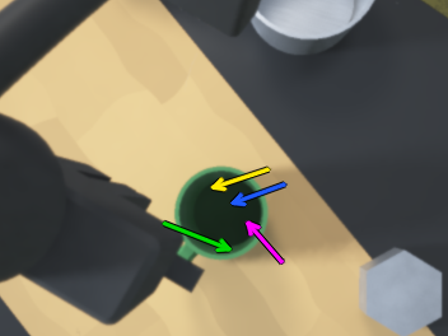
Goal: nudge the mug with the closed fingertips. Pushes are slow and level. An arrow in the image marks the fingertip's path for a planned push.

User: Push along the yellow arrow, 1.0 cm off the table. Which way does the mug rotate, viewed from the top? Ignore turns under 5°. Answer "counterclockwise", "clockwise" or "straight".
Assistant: counterclockwise

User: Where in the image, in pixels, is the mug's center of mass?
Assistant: [220, 217]
